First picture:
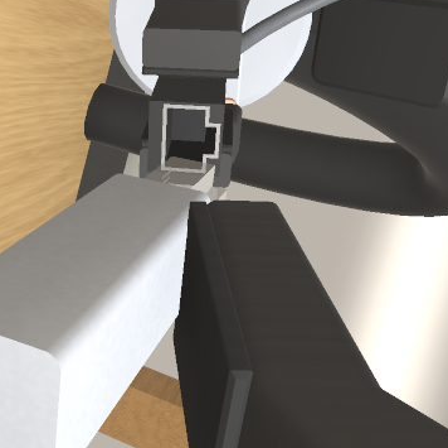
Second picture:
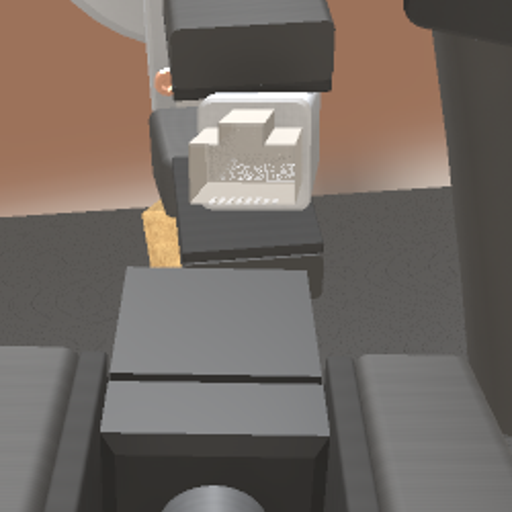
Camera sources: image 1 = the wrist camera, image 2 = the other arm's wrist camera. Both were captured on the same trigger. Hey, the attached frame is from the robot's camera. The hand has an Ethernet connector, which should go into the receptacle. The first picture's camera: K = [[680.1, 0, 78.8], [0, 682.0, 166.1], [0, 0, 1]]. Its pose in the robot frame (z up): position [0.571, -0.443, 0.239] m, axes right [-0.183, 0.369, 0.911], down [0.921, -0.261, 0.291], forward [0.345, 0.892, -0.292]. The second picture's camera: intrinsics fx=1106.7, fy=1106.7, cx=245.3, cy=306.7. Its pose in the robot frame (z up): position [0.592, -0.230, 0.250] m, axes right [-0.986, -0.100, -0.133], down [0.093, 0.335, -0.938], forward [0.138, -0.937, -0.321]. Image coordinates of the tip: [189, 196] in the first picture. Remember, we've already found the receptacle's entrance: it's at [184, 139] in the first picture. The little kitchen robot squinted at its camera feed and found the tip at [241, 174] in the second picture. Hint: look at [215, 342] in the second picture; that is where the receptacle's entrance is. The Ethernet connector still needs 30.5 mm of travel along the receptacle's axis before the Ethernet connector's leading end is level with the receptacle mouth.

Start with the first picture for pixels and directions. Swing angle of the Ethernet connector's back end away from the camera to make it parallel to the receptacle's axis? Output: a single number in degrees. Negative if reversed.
5.7
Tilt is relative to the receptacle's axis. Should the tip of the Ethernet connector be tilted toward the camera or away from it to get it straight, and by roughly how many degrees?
Toward the camera, 5.7°
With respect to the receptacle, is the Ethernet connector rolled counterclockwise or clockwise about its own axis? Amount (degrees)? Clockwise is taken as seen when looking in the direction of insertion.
clockwise, 3.0 degrees
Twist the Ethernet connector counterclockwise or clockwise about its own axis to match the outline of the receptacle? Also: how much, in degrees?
counterclockwise, 3.0 degrees
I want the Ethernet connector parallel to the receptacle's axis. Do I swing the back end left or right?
right
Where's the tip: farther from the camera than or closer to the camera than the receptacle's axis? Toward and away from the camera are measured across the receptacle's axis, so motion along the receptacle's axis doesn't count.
closer
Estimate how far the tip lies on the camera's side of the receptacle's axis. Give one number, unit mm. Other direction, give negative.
2.9
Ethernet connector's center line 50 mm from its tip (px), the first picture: [22, 364]
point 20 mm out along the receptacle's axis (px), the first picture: [176, 182]
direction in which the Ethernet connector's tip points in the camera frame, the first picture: [0.43, -0.25, 0.87]
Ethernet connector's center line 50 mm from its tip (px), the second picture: [274, 123]
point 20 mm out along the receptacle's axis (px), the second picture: [216, 239]
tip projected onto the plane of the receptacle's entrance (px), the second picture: [247, 315]
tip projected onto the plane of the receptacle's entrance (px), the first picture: [199, 127]
